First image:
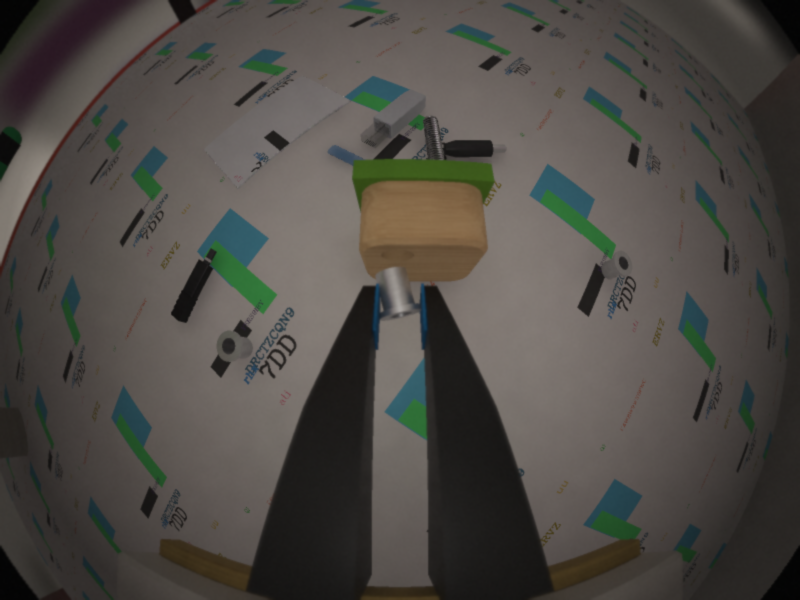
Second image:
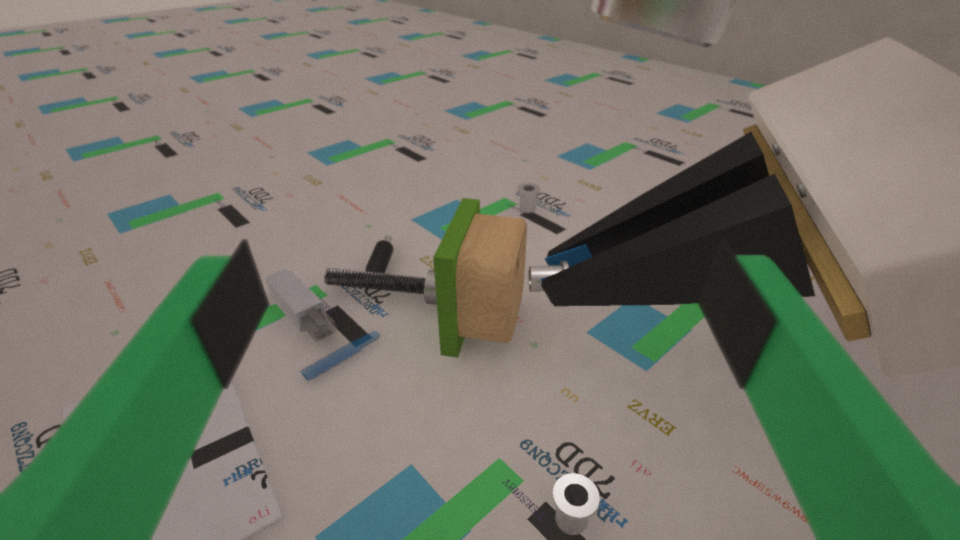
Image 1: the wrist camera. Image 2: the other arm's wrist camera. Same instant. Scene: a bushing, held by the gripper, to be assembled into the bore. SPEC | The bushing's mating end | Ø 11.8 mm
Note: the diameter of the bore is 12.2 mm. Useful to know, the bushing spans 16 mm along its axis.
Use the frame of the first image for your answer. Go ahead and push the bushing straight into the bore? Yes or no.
No. Swing the bushing's tail end 14° left, pivoting on its leading end. Move the bushing 2.5 mm right and 1.3 mm toward the camera. Then push it straight in.

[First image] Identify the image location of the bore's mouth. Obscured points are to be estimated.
(397, 255)

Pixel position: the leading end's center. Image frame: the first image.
(390, 272)

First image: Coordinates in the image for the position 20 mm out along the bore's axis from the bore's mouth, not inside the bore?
(397, 308)

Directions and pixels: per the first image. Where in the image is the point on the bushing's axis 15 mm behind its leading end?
(400, 311)

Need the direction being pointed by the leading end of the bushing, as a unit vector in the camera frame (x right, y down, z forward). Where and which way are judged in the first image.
[-0.24, -0.95, 0.19]

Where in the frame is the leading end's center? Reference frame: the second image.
(529, 278)

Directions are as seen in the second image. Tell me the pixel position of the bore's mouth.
(516, 271)

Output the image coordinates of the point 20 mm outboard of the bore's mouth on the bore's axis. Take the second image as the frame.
(561, 276)

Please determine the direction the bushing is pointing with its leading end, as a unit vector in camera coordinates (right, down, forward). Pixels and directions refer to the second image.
[-1.00, 0.01, -0.03]

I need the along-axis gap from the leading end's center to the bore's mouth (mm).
6.4 mm

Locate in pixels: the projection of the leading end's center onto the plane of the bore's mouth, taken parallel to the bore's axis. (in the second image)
(516, 277)

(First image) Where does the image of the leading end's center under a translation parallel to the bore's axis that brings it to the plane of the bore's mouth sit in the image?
(390, 256)

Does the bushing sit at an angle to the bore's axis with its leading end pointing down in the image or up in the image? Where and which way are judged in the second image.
Down
